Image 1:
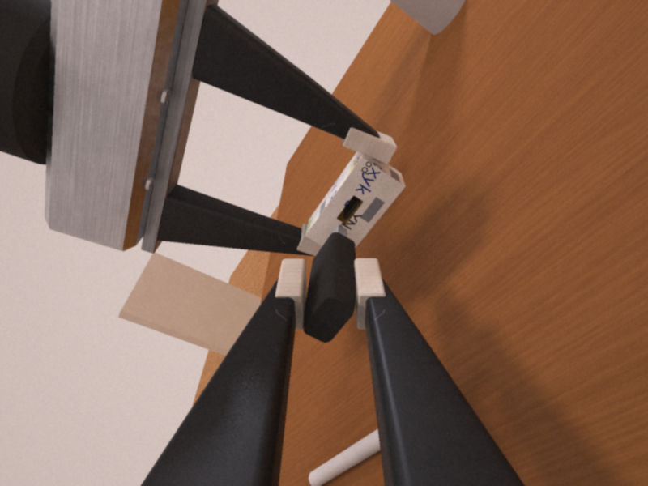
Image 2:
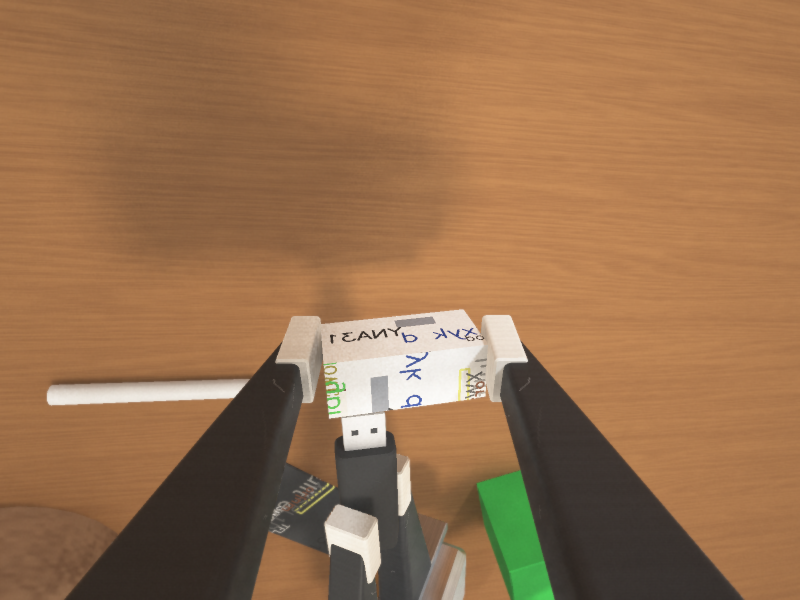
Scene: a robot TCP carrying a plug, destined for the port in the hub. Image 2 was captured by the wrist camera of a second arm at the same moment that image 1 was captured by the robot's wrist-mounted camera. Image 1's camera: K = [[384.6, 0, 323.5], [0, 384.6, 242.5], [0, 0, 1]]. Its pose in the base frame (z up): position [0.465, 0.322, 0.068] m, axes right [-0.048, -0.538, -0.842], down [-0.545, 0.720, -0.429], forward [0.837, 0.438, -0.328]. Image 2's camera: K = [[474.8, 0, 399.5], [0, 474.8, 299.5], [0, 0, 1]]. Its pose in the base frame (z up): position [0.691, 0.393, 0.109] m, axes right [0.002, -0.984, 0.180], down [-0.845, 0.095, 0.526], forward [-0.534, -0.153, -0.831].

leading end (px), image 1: (334, 238)
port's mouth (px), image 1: (349, 210)
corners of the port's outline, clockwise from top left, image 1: (353, 195), (363, 201), (346, 224), (336, 218)
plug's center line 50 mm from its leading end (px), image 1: (328, 319)
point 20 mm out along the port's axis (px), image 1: (349, 232)
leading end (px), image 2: (362, 410)
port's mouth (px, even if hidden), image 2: (402, 388)
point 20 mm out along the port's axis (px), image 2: (404, 445)
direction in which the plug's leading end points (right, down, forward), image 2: [-0.02, -0.91, -0.42]
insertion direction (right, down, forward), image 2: [-0.02, -0.91, -0.42]
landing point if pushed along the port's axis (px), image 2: (361, 392)
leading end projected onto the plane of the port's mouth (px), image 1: (335, 231)
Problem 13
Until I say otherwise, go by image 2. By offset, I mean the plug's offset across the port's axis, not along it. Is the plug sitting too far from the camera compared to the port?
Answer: No
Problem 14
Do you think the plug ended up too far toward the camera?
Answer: Yes
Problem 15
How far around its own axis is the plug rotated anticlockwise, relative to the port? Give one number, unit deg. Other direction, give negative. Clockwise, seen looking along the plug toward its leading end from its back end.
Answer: 2
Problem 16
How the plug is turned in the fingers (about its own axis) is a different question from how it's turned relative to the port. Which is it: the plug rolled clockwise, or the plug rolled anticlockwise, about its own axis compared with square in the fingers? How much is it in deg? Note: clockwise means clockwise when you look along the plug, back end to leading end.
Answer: clockwise, 32°
